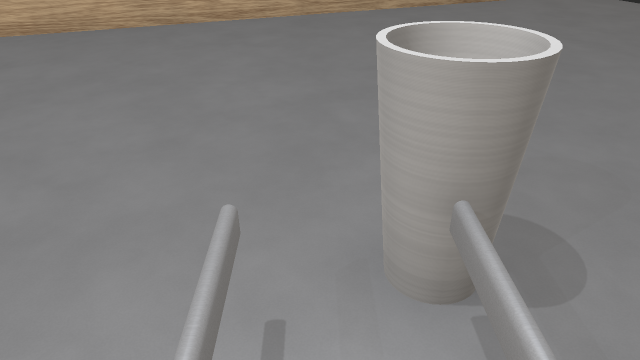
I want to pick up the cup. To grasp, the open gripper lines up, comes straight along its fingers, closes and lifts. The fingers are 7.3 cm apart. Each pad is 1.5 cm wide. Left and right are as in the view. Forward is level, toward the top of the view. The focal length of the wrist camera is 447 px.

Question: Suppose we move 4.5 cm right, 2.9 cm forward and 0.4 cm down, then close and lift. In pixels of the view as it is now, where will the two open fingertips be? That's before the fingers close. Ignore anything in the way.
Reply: (362, 186) and (541, 183)

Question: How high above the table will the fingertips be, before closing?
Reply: 4.8 cm

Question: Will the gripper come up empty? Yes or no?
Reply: No

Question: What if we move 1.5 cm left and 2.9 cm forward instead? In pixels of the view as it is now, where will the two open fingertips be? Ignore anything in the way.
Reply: (211, 179) and (394, 176)

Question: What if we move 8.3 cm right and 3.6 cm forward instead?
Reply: (454, 168) and (629, 165)
